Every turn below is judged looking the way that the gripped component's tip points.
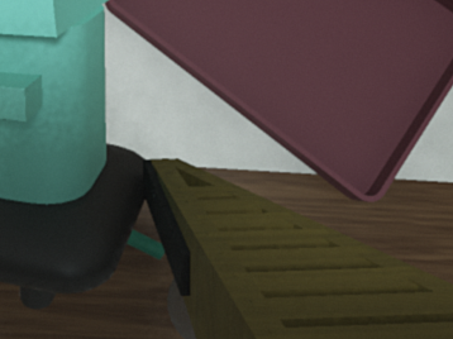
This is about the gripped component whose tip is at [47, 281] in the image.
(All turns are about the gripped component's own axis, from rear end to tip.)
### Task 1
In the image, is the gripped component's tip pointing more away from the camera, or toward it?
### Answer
Away

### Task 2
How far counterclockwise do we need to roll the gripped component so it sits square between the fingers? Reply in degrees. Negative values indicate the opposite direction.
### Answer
+21
